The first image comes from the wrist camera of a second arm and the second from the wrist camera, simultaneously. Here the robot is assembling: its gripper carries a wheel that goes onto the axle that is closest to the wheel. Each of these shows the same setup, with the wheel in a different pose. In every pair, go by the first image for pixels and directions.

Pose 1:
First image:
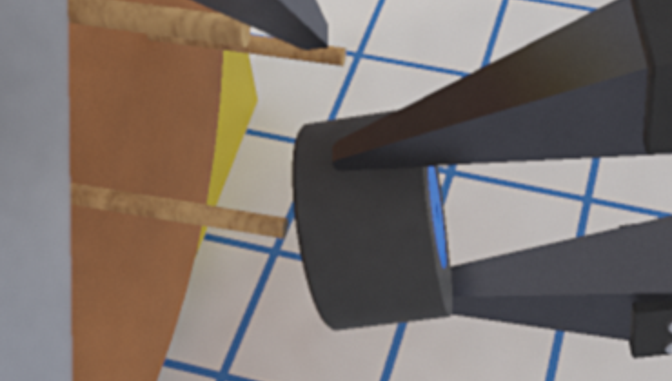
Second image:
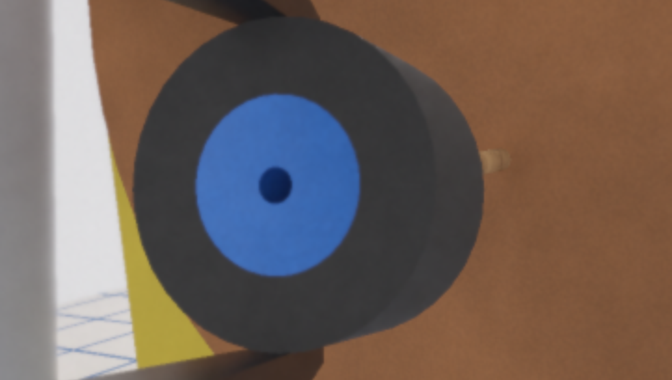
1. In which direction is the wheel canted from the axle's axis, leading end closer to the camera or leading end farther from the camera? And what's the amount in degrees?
0 deg
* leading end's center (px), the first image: [319, 228]

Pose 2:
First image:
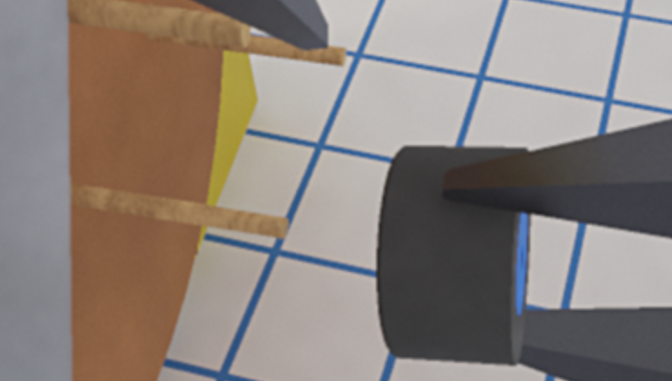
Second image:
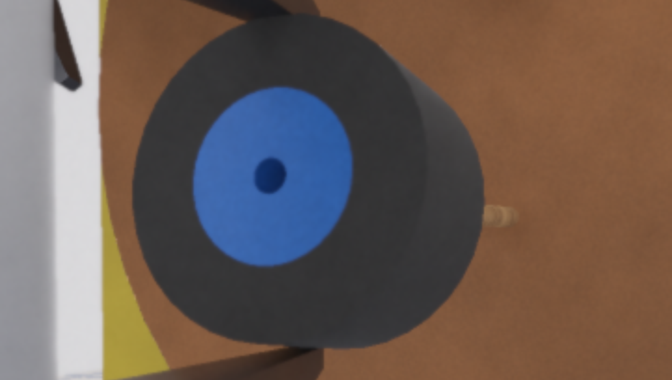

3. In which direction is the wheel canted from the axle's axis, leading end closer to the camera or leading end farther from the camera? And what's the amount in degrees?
farther, 5 deg
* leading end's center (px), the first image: [399, 252]

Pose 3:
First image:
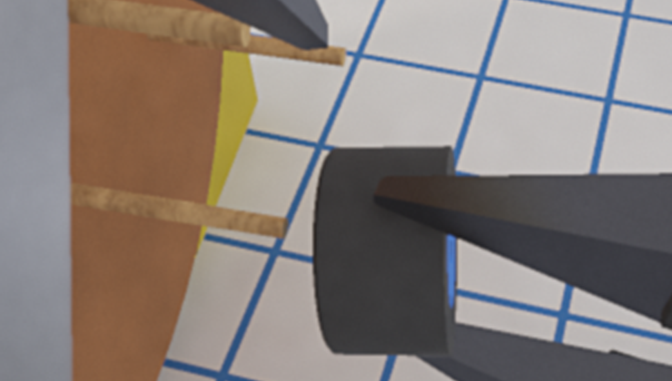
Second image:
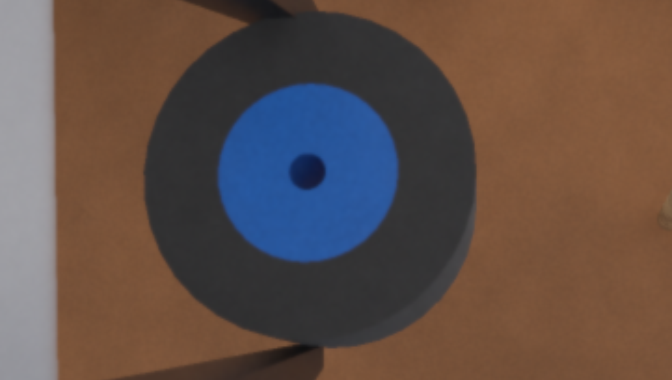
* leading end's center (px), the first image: [333, 251]

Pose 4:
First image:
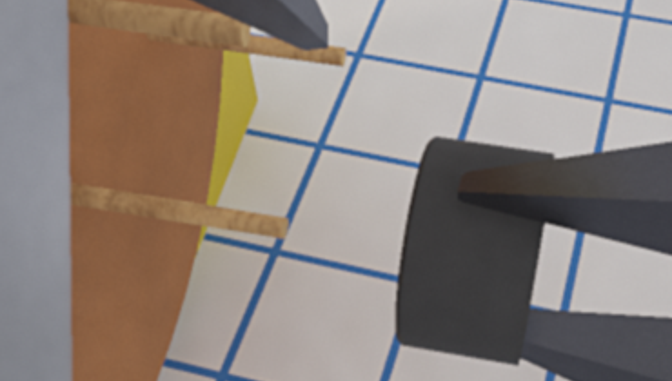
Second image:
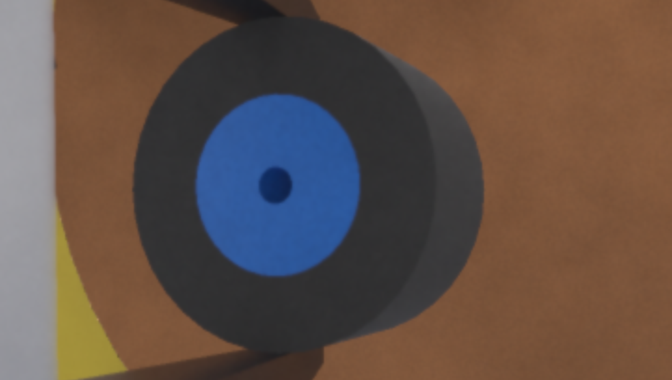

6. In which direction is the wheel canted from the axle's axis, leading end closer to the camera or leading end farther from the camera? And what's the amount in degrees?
0 deg
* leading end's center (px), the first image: [415, 241]

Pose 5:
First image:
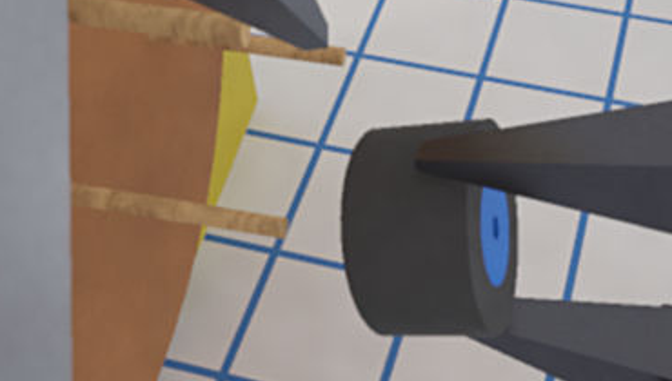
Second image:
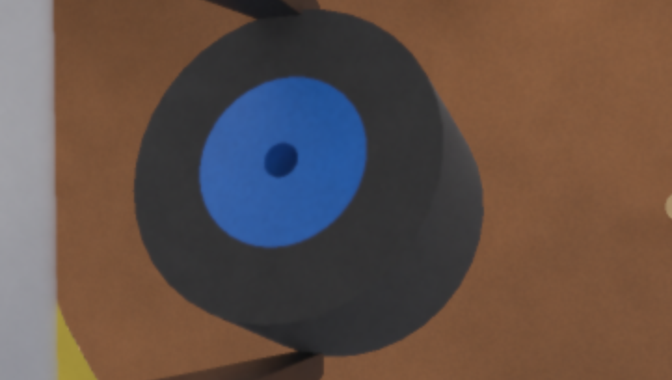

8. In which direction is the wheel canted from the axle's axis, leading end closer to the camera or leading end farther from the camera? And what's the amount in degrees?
farther, 12 deg
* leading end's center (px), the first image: [379, 233]

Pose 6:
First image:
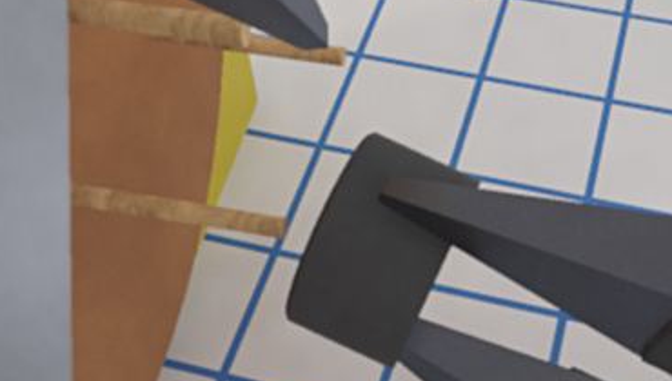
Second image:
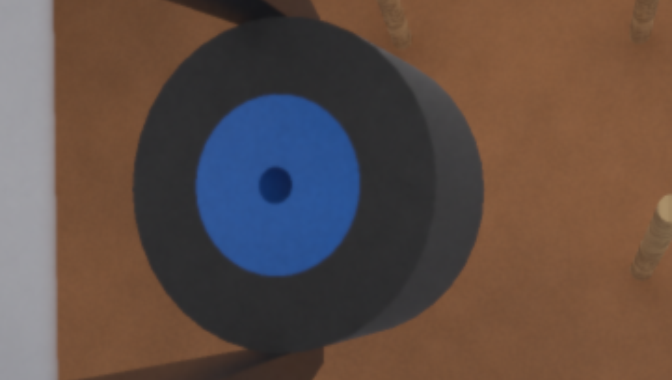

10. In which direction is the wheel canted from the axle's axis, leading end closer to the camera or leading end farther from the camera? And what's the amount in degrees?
closer, 5 deg
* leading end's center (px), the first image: [329, 225]
